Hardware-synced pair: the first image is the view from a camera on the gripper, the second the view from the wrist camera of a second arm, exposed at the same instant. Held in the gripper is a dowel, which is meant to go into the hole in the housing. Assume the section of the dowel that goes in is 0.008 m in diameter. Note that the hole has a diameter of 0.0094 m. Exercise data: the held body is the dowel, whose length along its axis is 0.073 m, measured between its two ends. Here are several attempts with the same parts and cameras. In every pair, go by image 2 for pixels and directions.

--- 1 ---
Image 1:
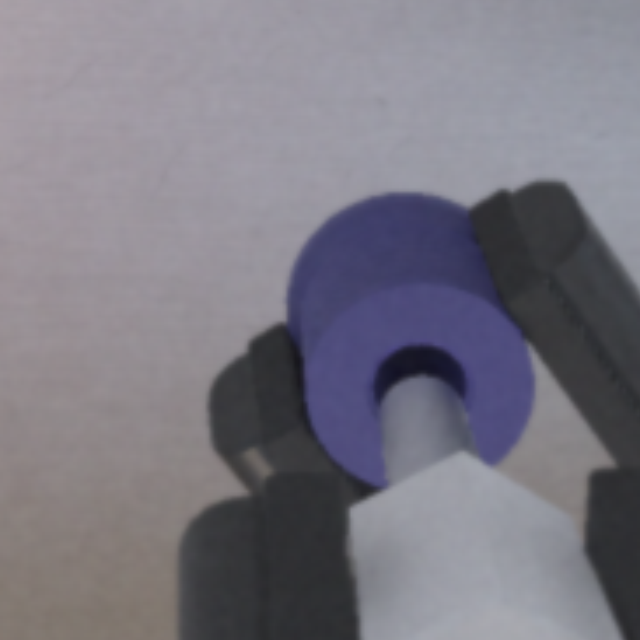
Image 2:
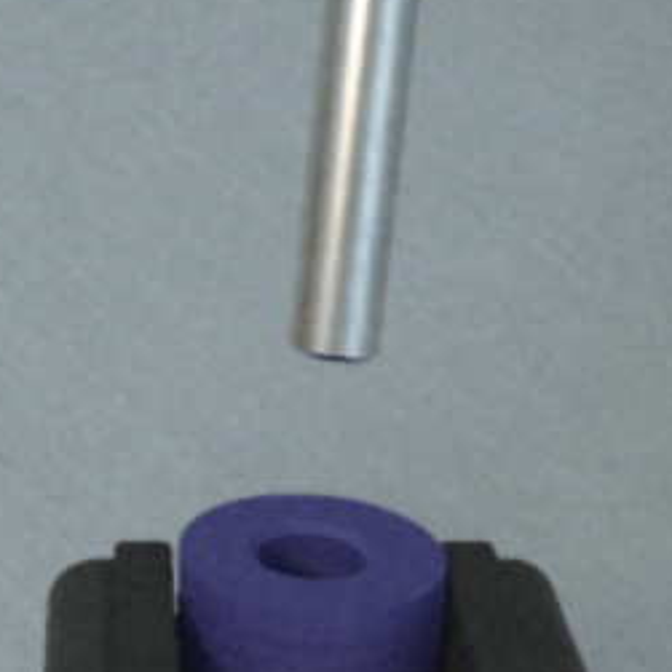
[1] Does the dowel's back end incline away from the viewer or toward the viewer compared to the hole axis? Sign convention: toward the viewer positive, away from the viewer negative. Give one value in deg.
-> -11

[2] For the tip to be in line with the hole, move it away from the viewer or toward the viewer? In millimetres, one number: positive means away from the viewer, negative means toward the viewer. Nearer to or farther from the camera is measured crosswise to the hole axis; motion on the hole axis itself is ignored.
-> -5.1

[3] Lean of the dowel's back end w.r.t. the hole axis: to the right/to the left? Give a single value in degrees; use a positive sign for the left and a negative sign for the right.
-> -3

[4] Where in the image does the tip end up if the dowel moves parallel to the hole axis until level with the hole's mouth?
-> [323, 524]

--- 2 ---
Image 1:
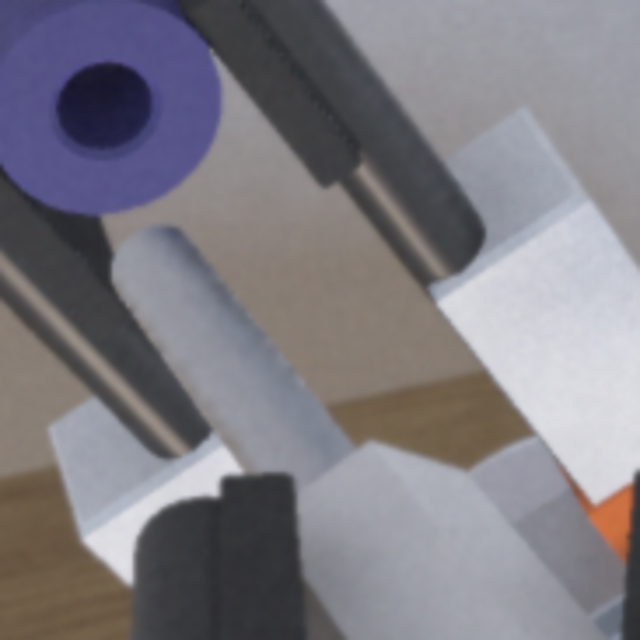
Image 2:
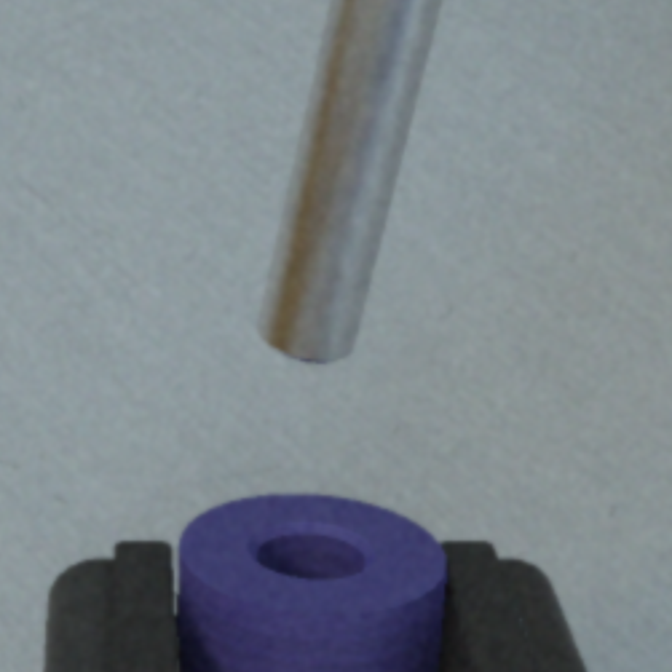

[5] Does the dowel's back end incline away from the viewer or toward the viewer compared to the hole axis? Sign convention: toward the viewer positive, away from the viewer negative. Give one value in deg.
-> +6

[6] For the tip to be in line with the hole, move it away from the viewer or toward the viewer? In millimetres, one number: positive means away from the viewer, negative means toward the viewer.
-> +5.1

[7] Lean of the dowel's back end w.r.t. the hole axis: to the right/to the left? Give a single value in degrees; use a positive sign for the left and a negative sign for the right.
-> -10

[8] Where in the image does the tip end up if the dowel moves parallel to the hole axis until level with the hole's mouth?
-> [292, 575]

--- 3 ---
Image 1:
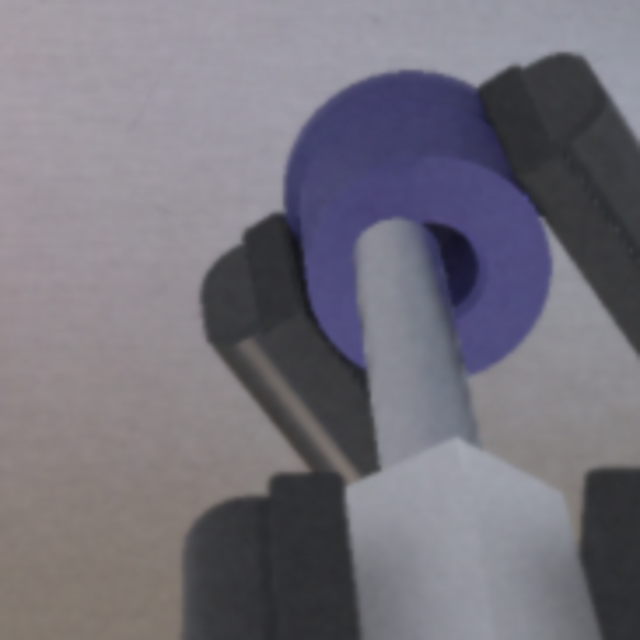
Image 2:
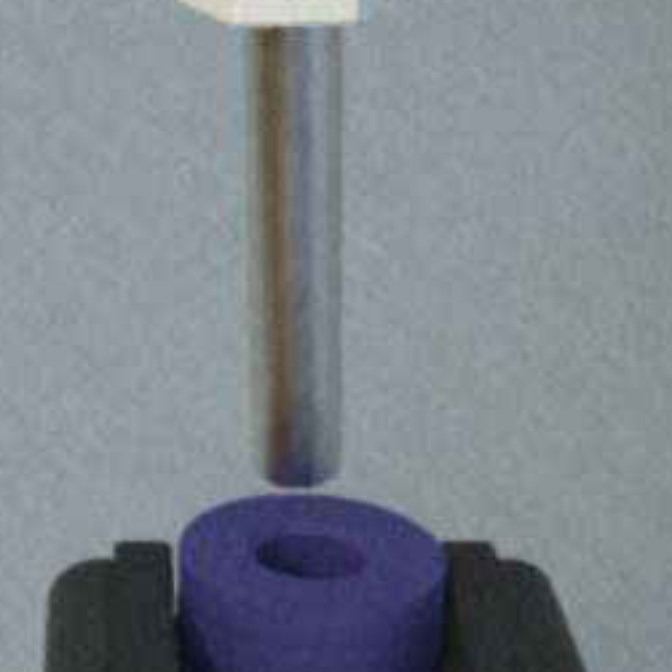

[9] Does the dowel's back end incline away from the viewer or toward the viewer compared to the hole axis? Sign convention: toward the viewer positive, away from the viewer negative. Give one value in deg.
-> +7

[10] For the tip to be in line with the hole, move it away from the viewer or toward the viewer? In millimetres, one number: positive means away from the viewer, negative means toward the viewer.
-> -5.1

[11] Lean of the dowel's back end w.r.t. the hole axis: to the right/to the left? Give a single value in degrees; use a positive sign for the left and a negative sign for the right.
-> +3

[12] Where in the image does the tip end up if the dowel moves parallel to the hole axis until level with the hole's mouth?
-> [294, 522]

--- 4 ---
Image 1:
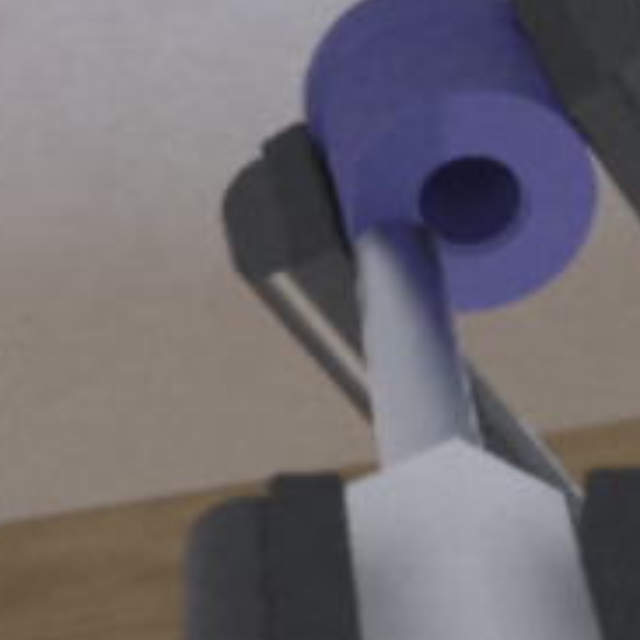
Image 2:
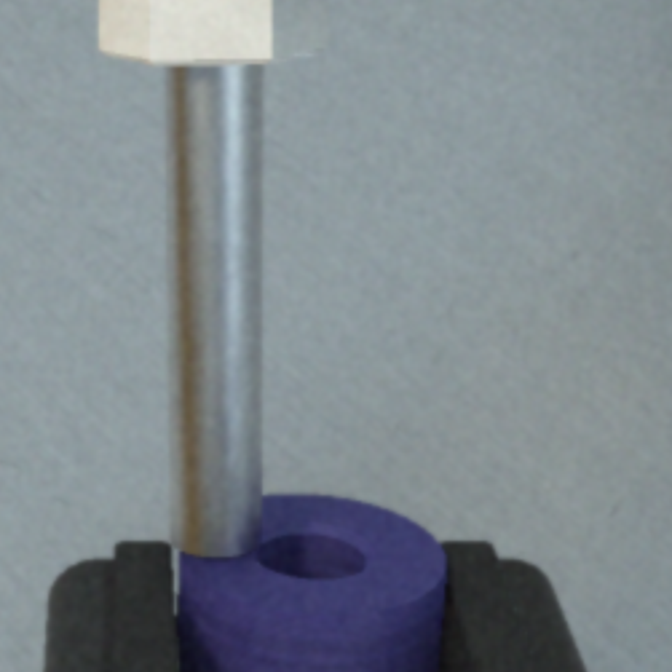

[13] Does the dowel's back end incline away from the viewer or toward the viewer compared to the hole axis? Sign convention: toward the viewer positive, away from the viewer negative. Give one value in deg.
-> -3

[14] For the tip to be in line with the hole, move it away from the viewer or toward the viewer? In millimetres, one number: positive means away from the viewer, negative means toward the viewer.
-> +1.0

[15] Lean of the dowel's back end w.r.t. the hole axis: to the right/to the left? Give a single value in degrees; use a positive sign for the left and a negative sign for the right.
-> +2

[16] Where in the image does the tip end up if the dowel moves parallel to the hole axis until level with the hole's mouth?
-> [215, 549]
